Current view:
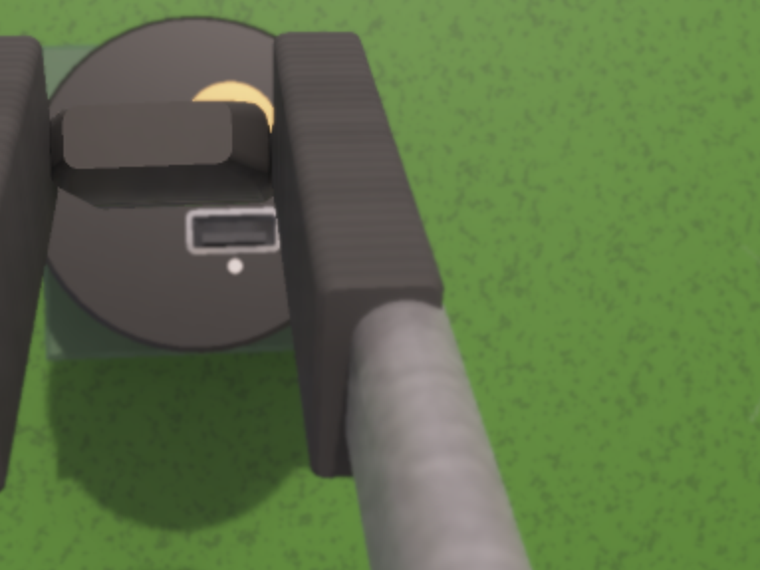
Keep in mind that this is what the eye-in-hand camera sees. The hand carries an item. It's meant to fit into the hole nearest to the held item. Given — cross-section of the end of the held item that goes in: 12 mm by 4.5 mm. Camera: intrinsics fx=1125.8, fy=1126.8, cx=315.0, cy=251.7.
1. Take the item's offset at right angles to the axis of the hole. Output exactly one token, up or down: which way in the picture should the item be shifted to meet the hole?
down

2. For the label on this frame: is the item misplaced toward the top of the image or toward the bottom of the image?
Top

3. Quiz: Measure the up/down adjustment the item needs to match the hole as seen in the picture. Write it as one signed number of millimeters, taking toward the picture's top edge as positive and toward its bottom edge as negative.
-1.0 mm

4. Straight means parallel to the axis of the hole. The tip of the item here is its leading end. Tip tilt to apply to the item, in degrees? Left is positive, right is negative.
+5°

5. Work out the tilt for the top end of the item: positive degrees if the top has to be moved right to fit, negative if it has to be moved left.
+5°

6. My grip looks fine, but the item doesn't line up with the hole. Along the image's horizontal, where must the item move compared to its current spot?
To the right of it.

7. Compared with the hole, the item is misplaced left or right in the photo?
Left
